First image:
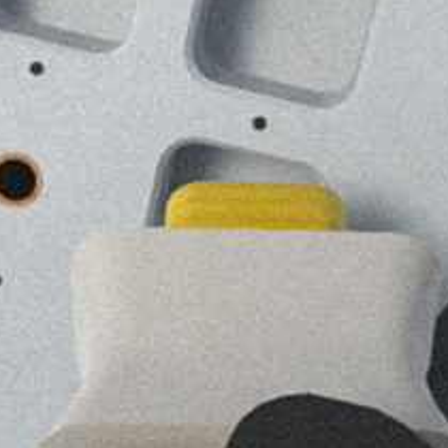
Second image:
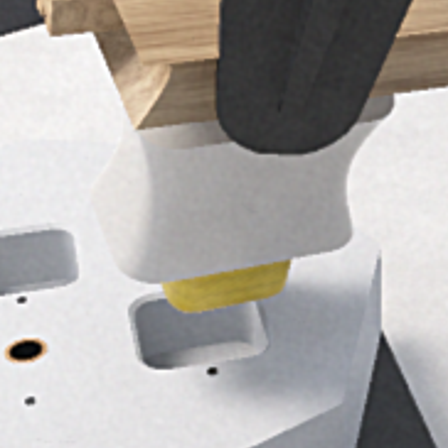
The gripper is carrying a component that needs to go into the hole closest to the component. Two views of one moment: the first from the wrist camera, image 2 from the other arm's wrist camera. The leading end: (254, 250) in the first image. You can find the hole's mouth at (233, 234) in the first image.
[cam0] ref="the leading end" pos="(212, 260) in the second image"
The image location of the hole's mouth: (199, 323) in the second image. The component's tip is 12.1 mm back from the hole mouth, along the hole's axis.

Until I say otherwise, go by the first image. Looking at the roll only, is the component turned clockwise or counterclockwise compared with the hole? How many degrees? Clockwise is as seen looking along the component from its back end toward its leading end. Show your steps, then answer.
Across its leading end, its midline runs from (171, 249) to (337, 252)
Matched to the hole, that would run from (172, 236) to (334, 265)
So it's rolled about 11° counterclockwise
So: counterclockwise, 11°
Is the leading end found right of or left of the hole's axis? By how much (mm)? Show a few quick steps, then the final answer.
Leading end at (254, 250), hole at (233, 234)
Gap along the axis ≈ 12.1 mm
Pushed straight in, it lands at (261, 225)
Its miss has a component of 24.7 px right
Scale that way ≈ 7.1 px/mm
Offset = 24.7 / 7.1 = 3.5 mm
So: right, 3.5 mm
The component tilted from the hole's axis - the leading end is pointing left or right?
left
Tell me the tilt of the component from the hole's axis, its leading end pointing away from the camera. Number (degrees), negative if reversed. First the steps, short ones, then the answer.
Leading end at (254, 250)
20 mm back along its center line: (254, 351)
If it were straight, that would be at (240, 300)
The difference has a component of 48.3 px away from the camera
At about 8.01 px/mm, that's 48.3 / 8.01 = 6.0 mm
Its back end leans asin(6.0 / 20) = 17° that way, so its leading end points toward the camera
So: -17
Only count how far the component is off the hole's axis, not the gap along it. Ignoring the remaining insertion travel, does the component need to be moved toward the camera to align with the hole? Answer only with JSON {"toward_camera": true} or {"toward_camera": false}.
{"toward_camera": false}
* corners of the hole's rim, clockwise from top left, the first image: (170, 136), (332, 176), (293, 329), (136, 290)
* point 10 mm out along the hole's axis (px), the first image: (225, 255)
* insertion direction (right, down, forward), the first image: [0.08, -0.21, 0.97]
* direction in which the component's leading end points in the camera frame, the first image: [0.00, -0.53, 0.84]
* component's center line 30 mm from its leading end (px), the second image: (237, 147)
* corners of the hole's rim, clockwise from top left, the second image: (130, 299), (249, 281), (272, 349), (144, 370)
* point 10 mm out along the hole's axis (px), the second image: (195, 279)
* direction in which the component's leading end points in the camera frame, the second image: [-0.20, 0.68, 0.70]
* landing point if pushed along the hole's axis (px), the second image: (216, 314)
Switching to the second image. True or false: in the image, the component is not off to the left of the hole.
True
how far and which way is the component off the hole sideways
3.4 mm right
